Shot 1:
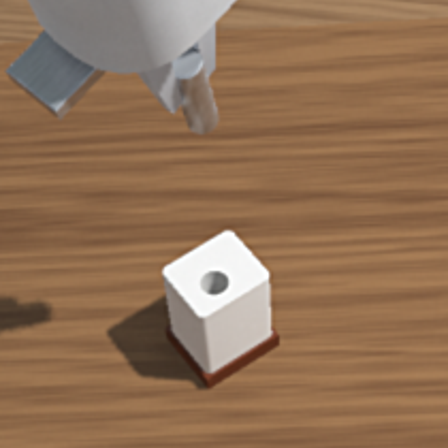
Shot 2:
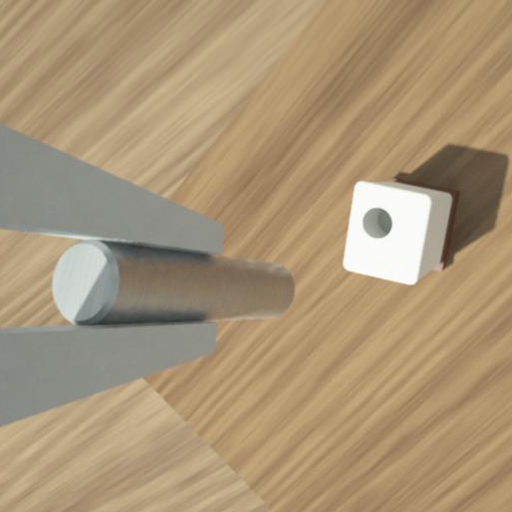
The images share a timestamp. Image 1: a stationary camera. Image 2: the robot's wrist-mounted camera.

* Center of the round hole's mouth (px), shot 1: (214, 282)
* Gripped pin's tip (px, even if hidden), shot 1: (202, 119)
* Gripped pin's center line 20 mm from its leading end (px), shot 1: (194, 92)
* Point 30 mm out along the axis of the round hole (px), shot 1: (209, 238)
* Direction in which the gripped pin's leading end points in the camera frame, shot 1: [0.14, 0.25, 0.96]
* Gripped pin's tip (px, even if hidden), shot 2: (272, 290)
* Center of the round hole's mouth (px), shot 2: (377, 223)
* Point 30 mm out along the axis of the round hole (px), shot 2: (347, 229)
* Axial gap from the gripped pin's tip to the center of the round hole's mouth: 0.0875 m
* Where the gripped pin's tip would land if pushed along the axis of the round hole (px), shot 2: (392, 243)
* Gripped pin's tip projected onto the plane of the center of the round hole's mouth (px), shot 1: (217, 263)
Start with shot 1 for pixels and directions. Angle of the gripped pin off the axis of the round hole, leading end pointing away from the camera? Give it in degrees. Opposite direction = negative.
14
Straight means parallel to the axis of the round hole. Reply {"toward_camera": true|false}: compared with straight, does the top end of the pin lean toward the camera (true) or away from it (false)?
{"toward_camera": true}
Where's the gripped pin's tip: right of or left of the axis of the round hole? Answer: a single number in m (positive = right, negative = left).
0.0020
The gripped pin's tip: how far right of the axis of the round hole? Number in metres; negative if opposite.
0.0020
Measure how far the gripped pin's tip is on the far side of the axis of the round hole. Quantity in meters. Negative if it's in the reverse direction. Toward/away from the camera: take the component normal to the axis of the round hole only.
0.0097
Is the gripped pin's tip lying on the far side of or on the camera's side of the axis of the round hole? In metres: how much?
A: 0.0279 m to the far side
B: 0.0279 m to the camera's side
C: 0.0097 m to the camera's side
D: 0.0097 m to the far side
D
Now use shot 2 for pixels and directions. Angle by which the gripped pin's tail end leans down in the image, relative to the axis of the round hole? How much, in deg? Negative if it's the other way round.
-14
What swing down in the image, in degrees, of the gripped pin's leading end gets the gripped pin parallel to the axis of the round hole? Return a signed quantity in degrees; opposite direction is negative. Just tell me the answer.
-14
